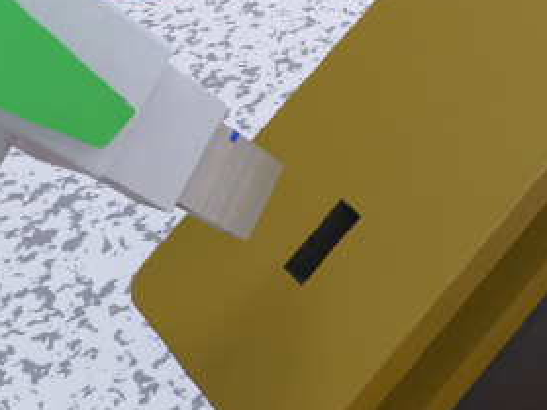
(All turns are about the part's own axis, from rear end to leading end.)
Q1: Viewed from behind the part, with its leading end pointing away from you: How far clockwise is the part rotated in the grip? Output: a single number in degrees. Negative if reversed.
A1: -18
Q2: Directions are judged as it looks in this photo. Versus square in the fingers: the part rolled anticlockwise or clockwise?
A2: anticlockwise
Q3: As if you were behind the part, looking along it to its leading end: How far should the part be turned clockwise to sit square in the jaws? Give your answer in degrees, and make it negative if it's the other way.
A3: 18
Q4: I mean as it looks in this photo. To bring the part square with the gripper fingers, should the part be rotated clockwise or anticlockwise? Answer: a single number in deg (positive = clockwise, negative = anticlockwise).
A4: 18
